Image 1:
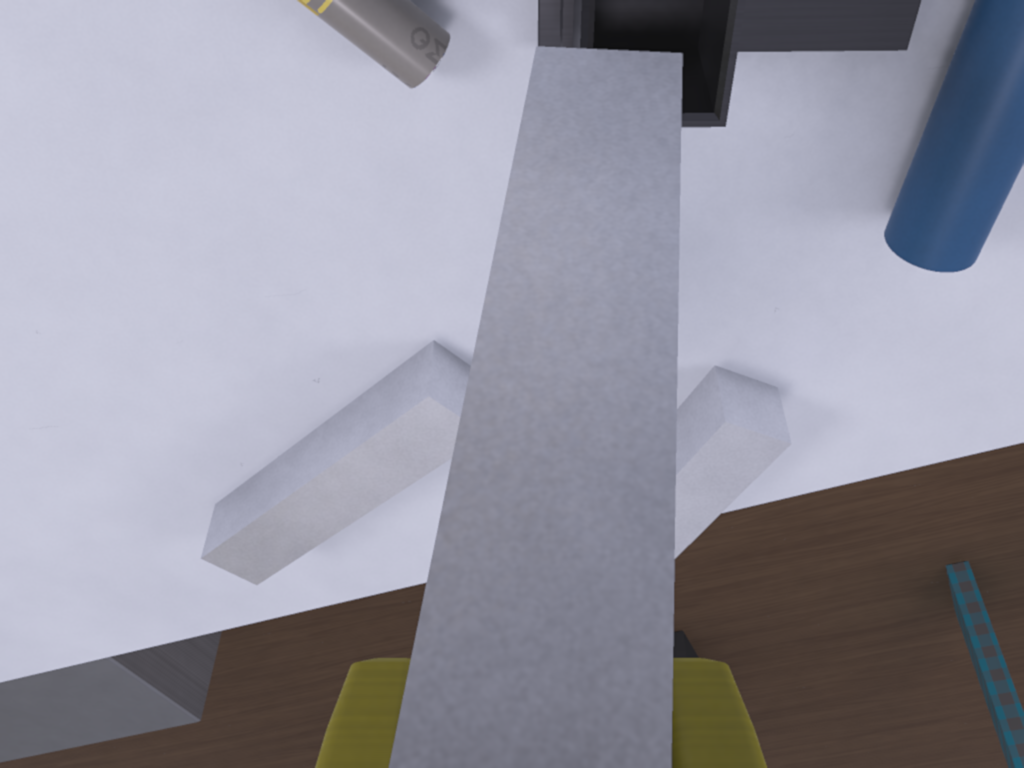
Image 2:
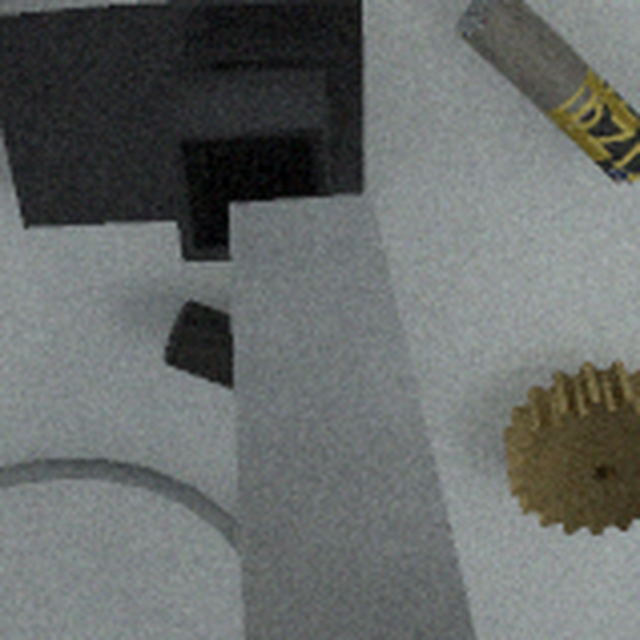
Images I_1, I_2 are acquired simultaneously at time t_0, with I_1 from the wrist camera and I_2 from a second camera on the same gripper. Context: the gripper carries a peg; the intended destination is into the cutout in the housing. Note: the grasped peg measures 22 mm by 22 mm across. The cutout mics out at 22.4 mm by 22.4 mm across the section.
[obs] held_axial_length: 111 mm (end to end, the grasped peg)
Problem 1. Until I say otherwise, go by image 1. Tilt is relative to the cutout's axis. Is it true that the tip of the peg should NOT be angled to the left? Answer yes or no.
no
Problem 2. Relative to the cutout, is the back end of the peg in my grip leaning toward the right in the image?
No
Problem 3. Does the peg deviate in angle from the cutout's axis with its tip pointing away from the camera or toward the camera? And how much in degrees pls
Toward, 1°
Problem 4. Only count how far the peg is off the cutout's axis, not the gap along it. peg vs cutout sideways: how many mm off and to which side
9.9 mm, left
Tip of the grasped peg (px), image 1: (604, 113)
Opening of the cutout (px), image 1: (658, 58)
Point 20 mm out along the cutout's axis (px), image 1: (669, 121)
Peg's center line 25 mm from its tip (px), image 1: (594, 211)
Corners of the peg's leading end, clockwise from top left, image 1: (536, 46), (682, 53), (667, 174), (535, 166)
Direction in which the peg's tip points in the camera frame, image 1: [0.12, -0.74, 0.66]
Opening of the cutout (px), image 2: (249, 198)
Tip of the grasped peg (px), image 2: (302, 257)
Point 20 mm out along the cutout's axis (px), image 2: (239, 261)
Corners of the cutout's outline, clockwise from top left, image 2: (180, 144), (310, 141), (315, 249), (193, 251)
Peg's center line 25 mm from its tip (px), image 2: (314, 349)
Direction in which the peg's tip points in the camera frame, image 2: [-0.11, -0.69, 0.72]
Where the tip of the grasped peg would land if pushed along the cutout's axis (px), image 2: (307, 199)
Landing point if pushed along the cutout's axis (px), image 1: (598, 56)
